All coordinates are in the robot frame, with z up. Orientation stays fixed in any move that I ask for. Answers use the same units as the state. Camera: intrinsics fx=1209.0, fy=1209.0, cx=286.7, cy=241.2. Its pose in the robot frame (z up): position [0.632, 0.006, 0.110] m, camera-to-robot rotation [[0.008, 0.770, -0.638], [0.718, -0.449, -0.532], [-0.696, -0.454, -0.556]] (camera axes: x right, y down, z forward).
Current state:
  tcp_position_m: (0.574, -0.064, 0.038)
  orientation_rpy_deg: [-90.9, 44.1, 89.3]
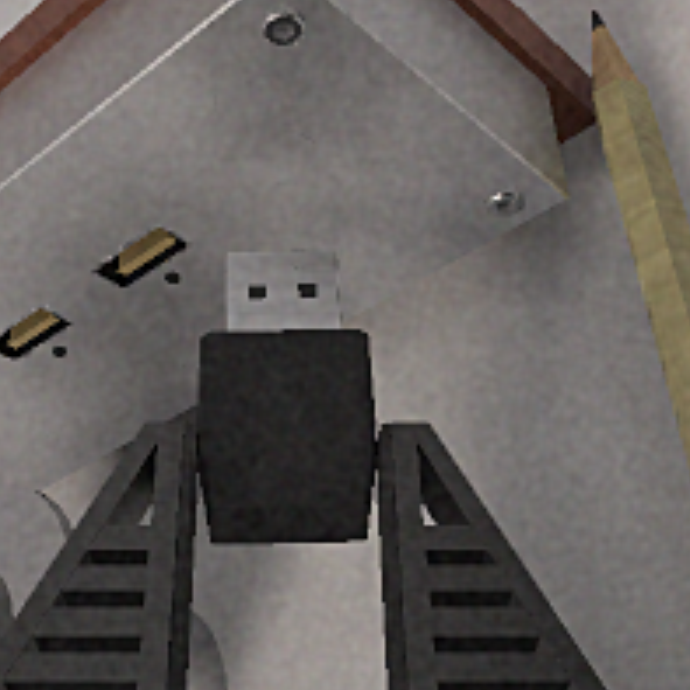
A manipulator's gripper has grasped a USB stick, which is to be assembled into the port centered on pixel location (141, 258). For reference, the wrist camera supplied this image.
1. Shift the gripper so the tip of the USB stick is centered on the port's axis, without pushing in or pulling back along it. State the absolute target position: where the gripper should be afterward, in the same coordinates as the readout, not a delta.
(0.574, -0.086, 0.041)
